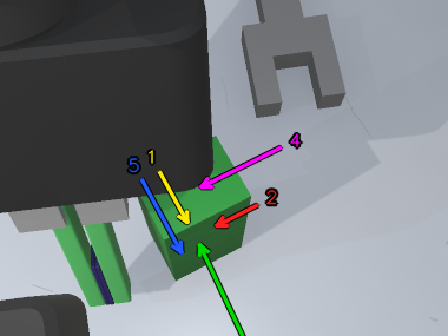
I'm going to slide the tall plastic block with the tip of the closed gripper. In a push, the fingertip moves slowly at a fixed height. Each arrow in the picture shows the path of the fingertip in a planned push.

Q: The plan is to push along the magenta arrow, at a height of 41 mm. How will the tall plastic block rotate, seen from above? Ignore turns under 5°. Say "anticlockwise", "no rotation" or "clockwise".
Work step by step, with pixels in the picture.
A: The push goes from [280, 147] to [201, 187].
In the picture, it goes mostly left.
The center of mass is at [193, 216].
The push's line passes above the center of mass.
Pushing left, above the center of mass, turns it counterclockwise.
Answer: anticlockwise
